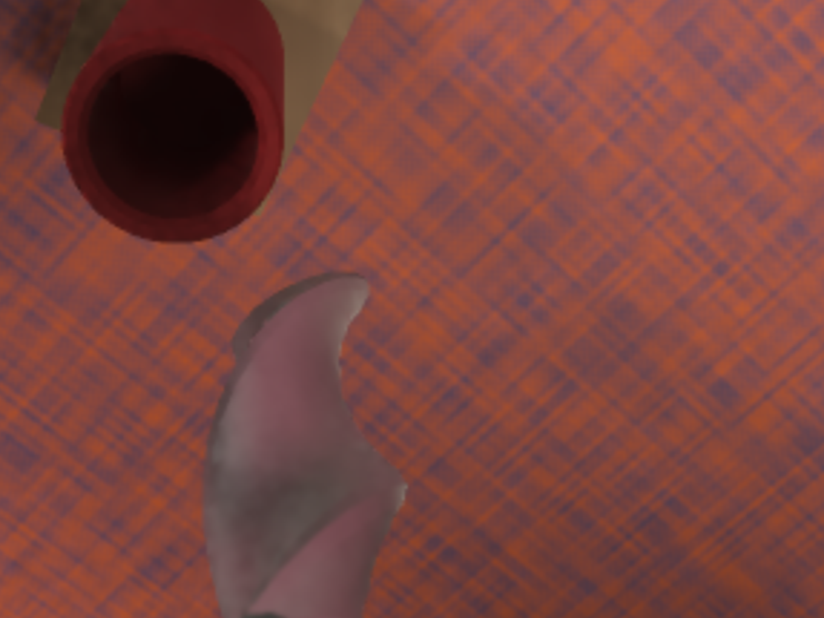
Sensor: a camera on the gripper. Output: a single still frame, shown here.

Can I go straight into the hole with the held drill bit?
Not yet. Shift the held drill bit 11.5 mm left and 13.7 mm toward the camera. Then push it straight in.
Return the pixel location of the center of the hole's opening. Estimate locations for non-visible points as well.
[172, 140]
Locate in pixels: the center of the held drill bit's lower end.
[299, 317]
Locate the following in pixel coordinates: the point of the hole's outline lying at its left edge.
[86, 131]
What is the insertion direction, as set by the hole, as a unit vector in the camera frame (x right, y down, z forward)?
[-0.01, -0.38, 0.92]
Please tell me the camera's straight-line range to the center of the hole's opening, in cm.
10.0 cm
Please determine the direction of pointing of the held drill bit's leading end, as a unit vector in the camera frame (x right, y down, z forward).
[-0.02, -0.37, 0.93]
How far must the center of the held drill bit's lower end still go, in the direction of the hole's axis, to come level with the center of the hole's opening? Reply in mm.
0.2 mm
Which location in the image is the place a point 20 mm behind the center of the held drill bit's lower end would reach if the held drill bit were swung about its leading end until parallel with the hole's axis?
[302, 437]
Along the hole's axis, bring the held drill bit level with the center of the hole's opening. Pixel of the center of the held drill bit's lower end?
[299, 316]
